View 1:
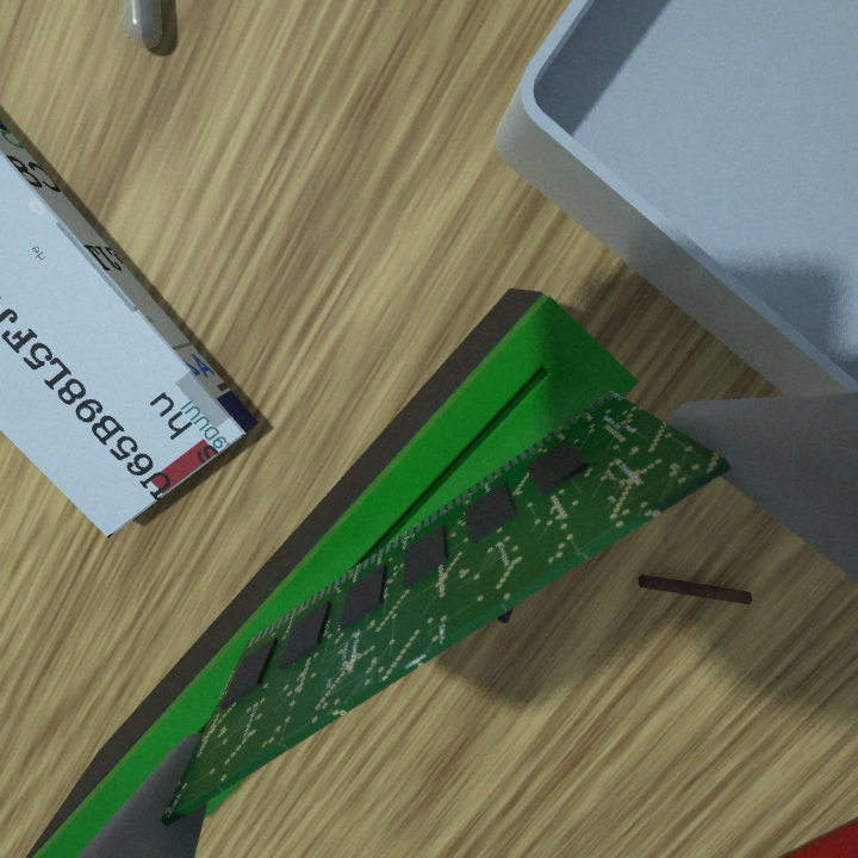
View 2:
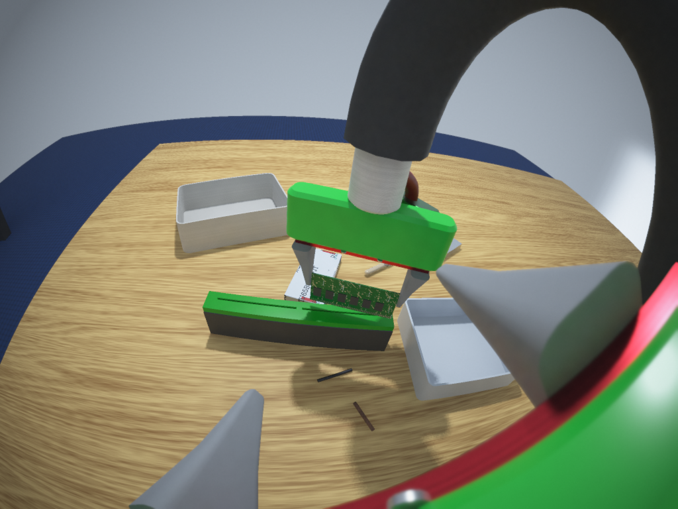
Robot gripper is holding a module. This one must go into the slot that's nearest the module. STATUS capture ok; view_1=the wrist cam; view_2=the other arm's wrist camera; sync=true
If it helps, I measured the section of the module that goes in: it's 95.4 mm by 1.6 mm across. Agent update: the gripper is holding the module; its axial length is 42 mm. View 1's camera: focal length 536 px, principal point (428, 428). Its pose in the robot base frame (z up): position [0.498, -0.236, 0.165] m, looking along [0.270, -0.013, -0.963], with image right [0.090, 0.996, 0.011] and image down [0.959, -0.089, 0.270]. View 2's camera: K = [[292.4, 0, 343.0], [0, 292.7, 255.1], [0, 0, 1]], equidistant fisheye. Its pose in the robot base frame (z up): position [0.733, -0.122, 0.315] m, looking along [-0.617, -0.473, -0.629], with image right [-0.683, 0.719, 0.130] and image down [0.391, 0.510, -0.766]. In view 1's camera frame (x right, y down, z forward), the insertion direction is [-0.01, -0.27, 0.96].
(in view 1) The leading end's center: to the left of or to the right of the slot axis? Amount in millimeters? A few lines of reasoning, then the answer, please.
Leading end at (420, 526), slot at (398, 527)
Gap along the axis ≈ 8.2 mm
Pushed straight in, it lands at (420, 510)
Its miss has a component of 21.2 px to the right
Scale that way ≈ 4.41 px/mm
Offset = 21.2 / 4.41 = 4.8 mm
Answer: Right, 4.8 mm

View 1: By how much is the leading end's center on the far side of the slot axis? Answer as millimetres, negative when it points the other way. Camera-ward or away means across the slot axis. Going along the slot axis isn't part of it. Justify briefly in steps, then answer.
View 1: leading end at (420, 526), slot at (398, 527)
View 2: leading end at (350, 309), slot at (343, 312)
Let g be the gap along the axis, d the offset away from view 1's camera, and s the offset to the right in view 1
s ≈ 4.8 mm
In view 1 it looks -0.6 mm out along the axis: 0.44 g + 0.9 d - 0.04 s = -0.6
In view 2 it looks 5.2 mm out along the axis: 0.64 g - 0.56 d - 0.52 s = 5.2
Solving: g = 8.1 mm, d = -4.4 mm
Answer: -4.4

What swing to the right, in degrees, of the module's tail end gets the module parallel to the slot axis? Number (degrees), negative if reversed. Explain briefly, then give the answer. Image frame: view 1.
Leading end at (420, 526)
30 mm back along its center line: (418, 611)
If it were straight, that would be at (419, 610)
The difference has a component of 0.8 px to the left
At about 6.36 px/mm, that's 0.8 / 6.36 = 0.1 mm
Its tail end leans asin(0.1 / 30) = 0° that way
Answer: 0

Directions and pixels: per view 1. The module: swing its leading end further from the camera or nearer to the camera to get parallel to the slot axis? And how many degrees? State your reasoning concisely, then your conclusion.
If it were straight, the module would be seen about 26° from end-on
It's seen about 26° from end-on
Its tail end leans 26 - 26 = 0°
Answer: 0 deg

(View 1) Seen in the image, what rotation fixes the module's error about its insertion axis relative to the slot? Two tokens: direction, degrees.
anticlockwise 12

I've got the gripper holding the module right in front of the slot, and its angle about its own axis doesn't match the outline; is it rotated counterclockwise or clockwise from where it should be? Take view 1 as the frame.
It's rotated 12° clockwise from where it should be.
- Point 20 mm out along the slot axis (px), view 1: (393, 573)
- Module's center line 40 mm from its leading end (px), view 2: (355, 284)
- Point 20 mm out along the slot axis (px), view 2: (345, 301)
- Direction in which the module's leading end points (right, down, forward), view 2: [-0.13, 0.77, 0.63]
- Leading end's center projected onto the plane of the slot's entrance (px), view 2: (349, 313)
